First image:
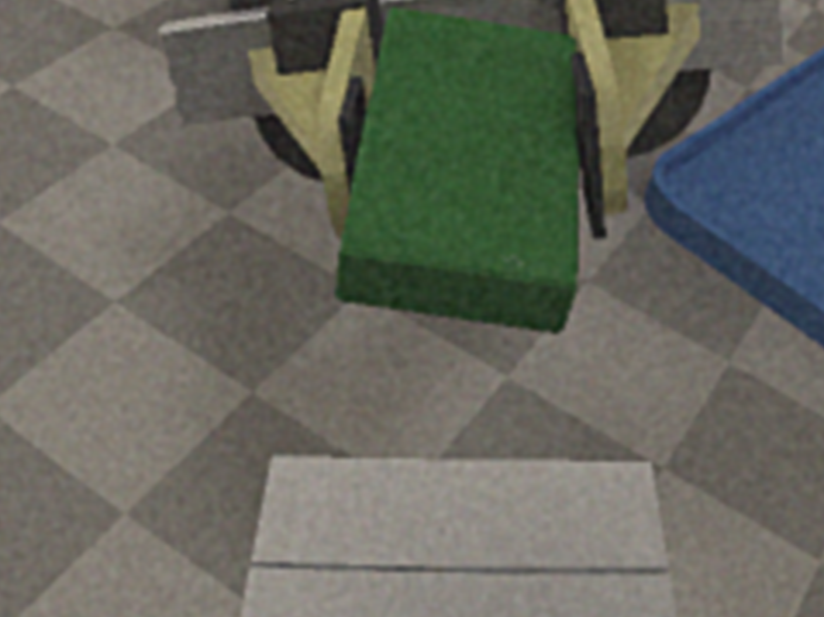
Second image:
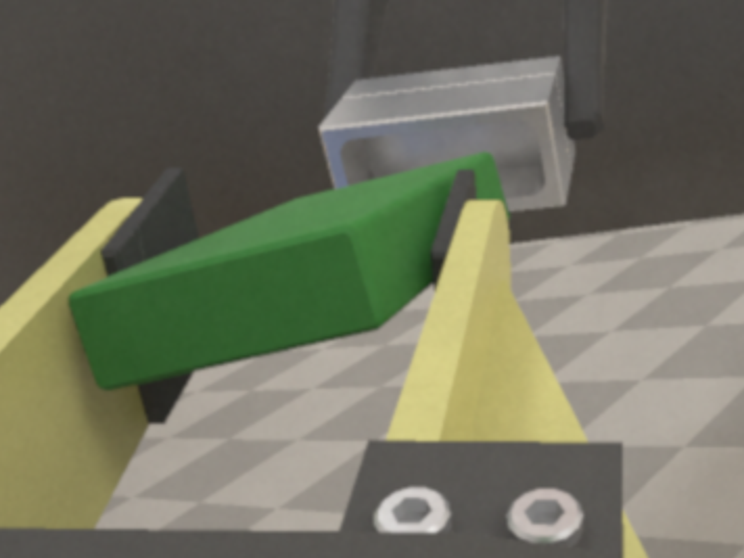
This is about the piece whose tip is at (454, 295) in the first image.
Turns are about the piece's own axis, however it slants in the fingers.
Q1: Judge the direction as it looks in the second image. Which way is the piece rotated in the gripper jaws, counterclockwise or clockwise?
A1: Counterclockwise
